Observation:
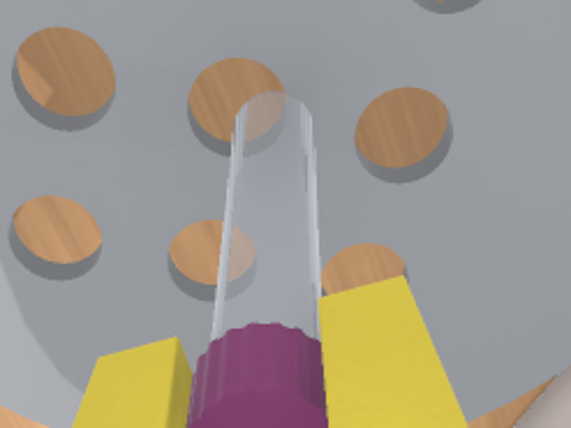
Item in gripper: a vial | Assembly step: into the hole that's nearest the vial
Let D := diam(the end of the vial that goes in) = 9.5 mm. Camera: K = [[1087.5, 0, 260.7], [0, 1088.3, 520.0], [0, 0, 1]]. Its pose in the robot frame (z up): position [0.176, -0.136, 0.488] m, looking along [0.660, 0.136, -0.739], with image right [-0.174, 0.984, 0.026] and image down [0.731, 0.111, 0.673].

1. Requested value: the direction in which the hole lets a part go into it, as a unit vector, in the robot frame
[0.00, 0.00, -1.00]
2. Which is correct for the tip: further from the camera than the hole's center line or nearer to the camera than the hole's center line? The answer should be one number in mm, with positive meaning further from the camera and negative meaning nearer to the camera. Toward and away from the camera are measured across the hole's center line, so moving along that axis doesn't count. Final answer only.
+1.0
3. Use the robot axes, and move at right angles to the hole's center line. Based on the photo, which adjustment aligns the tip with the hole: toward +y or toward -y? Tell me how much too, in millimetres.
4.3 mm -y
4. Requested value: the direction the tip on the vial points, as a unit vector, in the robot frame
[0.02, 0.05, -1.00]
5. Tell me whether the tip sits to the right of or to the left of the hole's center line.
right
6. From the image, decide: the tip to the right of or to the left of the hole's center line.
right
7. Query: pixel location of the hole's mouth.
(237, 109)
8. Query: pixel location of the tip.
(273, 128)
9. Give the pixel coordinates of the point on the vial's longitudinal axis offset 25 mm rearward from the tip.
(270, 224)
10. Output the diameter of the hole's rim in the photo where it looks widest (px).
101
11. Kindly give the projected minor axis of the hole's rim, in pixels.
100
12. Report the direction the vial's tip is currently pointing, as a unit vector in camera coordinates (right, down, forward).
[0.02, -0.65, 0.76]
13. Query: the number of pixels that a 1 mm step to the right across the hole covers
8.4
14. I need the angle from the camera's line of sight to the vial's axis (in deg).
21
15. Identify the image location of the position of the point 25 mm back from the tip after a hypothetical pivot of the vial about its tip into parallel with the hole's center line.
(282, 230)
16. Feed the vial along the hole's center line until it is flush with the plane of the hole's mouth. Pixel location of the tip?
(272, 115)
